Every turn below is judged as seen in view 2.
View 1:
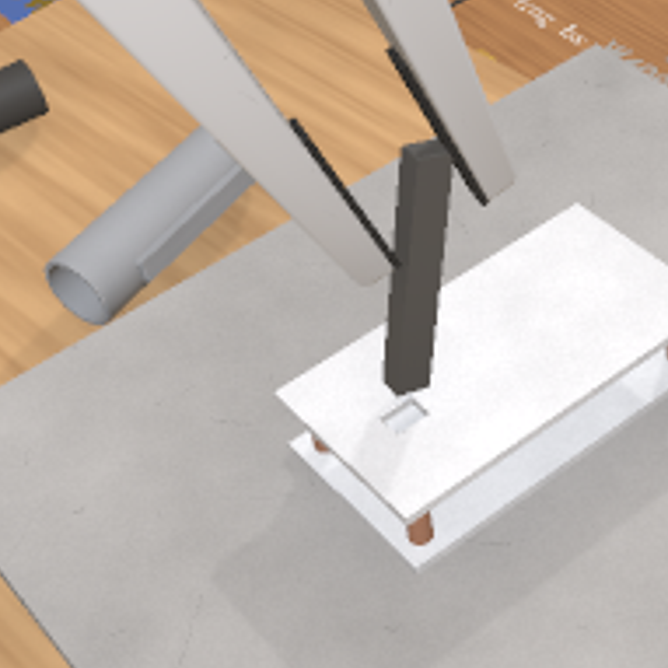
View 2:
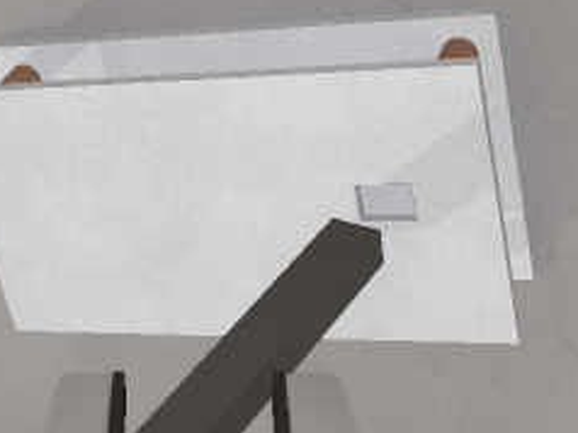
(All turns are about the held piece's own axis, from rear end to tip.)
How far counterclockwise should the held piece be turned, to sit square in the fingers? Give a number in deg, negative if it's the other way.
-10
